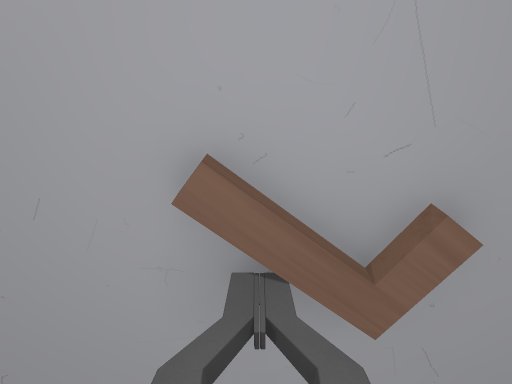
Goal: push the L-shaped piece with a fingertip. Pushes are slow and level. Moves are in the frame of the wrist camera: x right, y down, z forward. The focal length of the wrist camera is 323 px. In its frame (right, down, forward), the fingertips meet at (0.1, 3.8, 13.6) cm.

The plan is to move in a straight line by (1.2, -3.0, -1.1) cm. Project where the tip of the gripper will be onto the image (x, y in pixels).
(291, 212)

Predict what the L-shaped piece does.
It slides, and turns clockwise by about 30° (seen from above).
